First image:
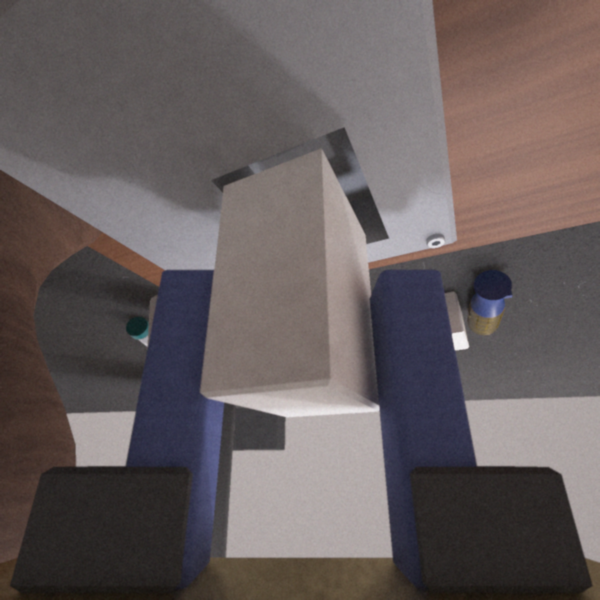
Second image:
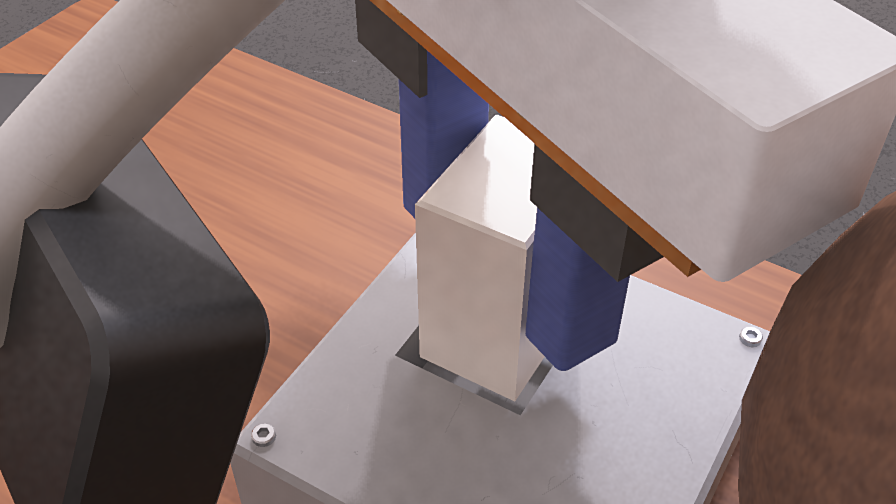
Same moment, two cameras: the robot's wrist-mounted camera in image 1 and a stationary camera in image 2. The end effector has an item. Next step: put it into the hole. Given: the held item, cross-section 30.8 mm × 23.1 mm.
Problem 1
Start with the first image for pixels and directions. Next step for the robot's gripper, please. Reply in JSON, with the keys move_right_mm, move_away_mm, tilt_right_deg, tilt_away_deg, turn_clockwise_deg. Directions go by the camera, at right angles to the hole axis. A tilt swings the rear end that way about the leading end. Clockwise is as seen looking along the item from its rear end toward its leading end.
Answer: {"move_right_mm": 2.2, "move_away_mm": 1.2, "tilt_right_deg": 0, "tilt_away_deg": 0, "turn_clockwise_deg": 0}
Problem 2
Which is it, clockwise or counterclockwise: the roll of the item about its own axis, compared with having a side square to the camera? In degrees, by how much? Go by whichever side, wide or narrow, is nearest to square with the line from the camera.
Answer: counterclockwise, 25.0°
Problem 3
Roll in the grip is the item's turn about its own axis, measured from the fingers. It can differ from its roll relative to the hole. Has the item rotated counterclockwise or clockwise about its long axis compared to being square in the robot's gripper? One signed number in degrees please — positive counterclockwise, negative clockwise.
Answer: 25.3
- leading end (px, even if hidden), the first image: (301, 210)
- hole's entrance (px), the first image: (310, 212)
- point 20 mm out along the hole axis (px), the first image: (311, 284)
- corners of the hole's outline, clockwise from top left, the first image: (210, 180), (344, 126), (389, 238), (290, 263)
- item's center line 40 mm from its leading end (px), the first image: (302, 372)
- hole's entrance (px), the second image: (499, 324)
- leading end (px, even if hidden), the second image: (501, 332)
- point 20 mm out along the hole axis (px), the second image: (503, 262)
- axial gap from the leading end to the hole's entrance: 0.2 mm
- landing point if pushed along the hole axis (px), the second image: (501, 333)
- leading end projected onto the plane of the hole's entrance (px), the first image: (301, 209)
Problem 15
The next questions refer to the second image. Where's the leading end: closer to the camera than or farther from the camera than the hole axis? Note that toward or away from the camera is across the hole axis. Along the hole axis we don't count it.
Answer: closer
